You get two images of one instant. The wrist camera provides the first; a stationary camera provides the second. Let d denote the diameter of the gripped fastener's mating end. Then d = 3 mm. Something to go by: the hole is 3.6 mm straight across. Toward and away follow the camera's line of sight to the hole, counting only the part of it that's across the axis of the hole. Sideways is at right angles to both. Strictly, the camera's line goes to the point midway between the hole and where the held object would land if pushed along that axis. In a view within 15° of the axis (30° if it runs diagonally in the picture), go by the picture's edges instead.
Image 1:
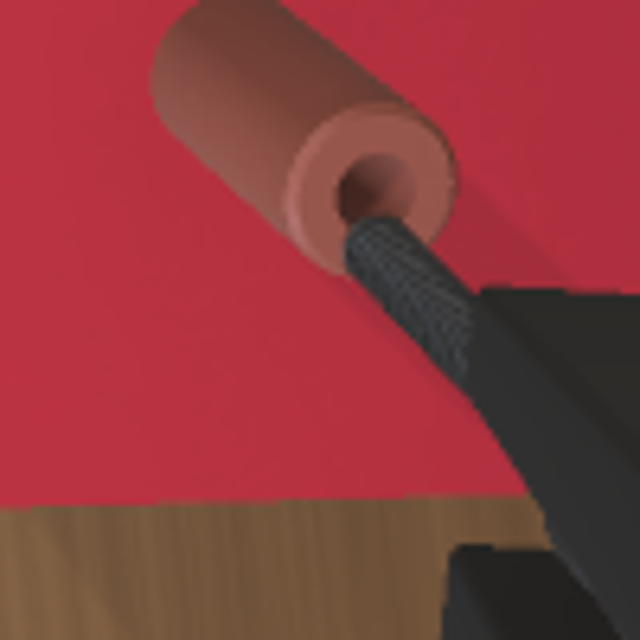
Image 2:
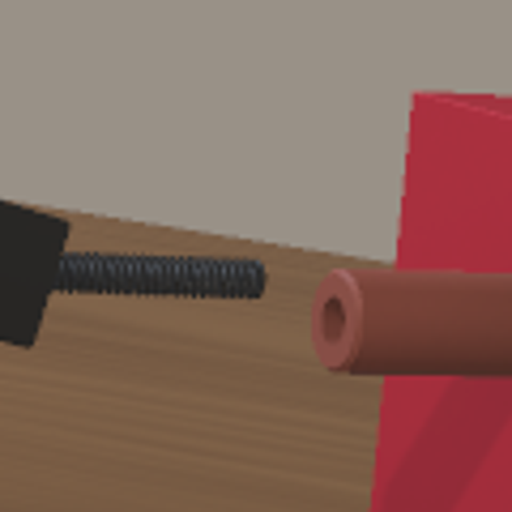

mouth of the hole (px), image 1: [375, 193]
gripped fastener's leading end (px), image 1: [374, 245]
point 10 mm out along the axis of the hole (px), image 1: [479, 280]
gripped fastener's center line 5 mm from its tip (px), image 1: [426, 299]
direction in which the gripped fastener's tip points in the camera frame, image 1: [-0.23, -0.29, 0.93]
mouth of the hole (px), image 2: [333, 321]
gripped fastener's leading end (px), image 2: [258, 279]
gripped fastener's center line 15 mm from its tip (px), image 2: [60, 272]
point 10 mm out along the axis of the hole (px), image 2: [208, 317]
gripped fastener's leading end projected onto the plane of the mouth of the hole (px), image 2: [338, 281]
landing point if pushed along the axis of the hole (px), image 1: [311, 190]

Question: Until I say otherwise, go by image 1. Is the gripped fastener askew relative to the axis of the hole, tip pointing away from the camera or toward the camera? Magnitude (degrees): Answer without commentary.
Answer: toward, 3°

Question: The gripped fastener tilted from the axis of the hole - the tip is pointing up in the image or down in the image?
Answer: up

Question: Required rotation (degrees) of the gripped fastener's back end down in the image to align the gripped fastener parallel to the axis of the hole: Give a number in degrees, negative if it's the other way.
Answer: -3

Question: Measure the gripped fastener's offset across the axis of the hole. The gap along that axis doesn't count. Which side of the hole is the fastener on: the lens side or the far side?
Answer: the lens side

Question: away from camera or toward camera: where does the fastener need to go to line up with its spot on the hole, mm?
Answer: away from camera, 2.4 mm

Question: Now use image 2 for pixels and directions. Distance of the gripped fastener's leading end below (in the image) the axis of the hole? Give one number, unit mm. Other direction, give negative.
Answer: -2.8

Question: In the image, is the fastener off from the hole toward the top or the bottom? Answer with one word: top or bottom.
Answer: top
